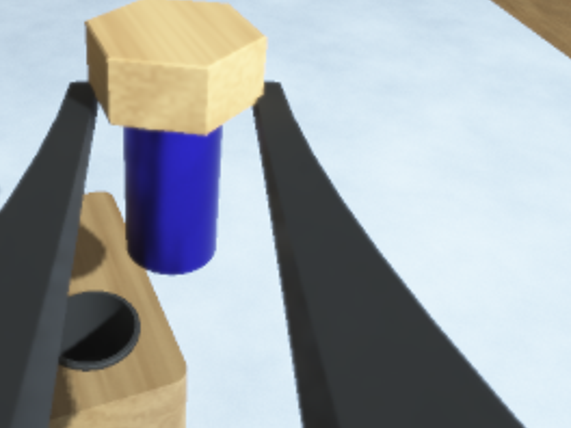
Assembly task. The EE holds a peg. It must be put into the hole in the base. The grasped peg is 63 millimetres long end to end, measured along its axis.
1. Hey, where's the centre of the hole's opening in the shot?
(91, 326)
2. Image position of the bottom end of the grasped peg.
(171, 243)
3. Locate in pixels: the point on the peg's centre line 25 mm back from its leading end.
(172, 167)
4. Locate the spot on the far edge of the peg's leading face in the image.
(167, 214)
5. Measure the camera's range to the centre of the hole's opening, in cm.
22.4 cm
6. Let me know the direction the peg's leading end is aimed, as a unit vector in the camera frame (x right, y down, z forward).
[-0.01, 0.87, 0.49]
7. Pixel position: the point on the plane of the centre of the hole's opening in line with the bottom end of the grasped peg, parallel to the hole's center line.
(171, 339)
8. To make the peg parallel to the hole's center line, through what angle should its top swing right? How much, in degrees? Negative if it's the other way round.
-1
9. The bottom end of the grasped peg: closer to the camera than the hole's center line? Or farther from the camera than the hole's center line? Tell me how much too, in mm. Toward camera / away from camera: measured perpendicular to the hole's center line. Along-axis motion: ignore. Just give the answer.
7.3 mm closer
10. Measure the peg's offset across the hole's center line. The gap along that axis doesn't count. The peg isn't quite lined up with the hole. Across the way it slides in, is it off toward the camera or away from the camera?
toward
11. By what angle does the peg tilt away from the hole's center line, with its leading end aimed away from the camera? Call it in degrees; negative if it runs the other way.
-1
